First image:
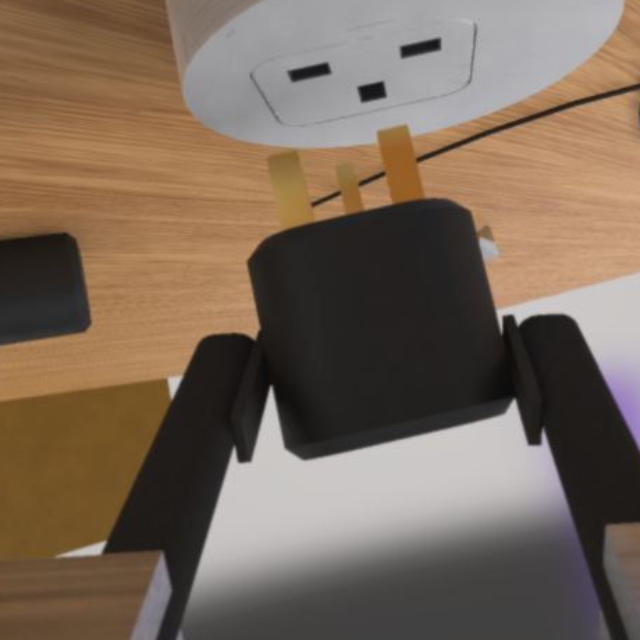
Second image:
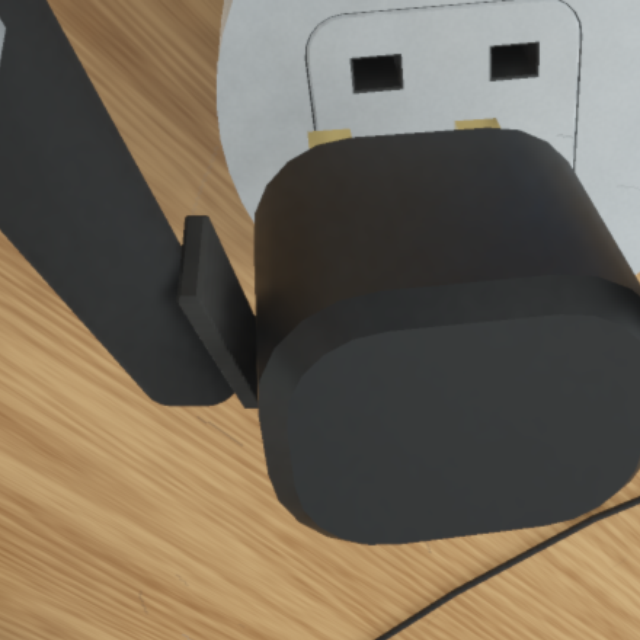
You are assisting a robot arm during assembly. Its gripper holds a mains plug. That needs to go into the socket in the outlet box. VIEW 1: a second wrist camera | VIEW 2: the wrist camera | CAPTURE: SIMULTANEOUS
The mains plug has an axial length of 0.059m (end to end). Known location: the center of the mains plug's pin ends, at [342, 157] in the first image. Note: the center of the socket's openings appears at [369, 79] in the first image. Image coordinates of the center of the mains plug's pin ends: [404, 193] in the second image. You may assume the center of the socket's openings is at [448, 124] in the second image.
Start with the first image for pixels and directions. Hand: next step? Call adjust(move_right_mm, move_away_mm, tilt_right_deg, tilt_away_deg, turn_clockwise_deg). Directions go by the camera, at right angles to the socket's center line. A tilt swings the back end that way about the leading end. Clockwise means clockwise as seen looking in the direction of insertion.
adjust(8.8, -4.7, -1, 1, -2)
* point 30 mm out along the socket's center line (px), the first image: [398, 219]
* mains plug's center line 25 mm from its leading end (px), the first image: [367, 272]
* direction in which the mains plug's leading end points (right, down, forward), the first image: [-0.22, -0.96, 0.14]
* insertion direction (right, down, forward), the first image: [-0.20, -0.97, 0.12]
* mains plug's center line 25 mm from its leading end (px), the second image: [428, 277]
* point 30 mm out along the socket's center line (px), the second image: [478, 214]
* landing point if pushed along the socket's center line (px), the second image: [395, 154]
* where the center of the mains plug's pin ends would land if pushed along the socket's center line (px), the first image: [329, 96]
